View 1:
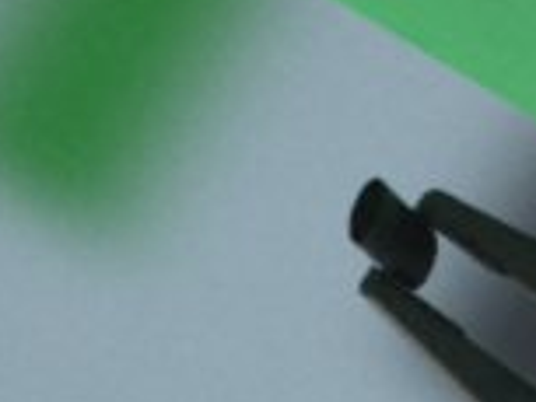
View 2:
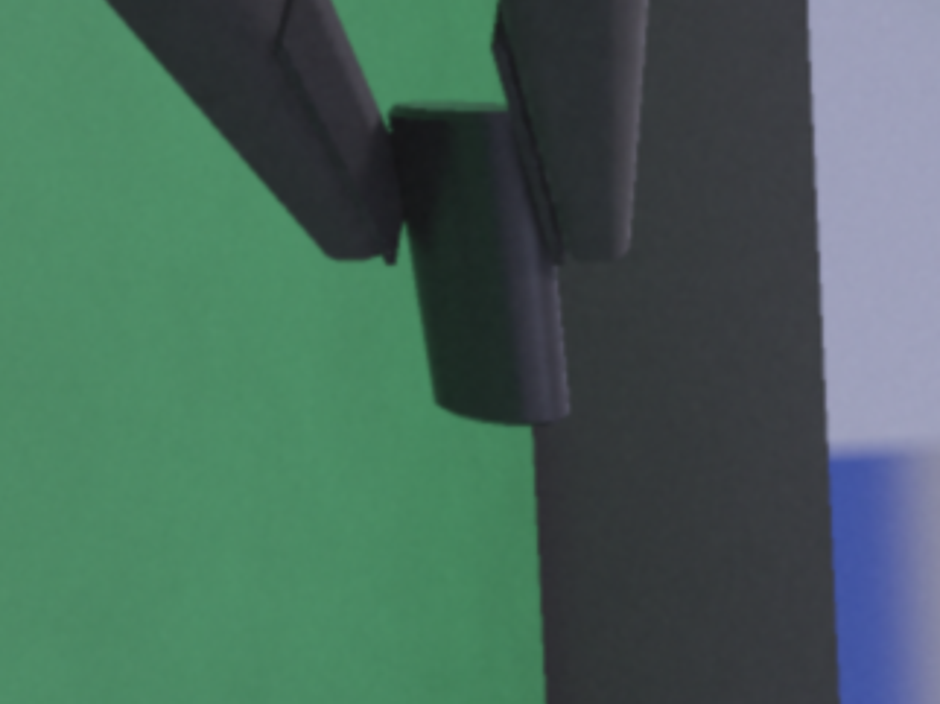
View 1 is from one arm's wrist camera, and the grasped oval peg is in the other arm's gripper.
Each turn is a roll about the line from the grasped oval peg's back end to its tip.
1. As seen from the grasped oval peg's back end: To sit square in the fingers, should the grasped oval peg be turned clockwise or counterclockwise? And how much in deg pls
22.4° counterclockwise

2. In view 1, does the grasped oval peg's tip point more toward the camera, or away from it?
Toward

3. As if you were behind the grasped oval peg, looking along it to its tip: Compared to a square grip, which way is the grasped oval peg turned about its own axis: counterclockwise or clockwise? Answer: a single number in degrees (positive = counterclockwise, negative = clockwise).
-22.4

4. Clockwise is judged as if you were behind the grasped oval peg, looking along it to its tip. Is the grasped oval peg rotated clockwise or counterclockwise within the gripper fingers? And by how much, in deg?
22.4° clockwise

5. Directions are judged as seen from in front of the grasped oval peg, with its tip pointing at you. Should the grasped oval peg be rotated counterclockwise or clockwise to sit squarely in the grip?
Clockwise
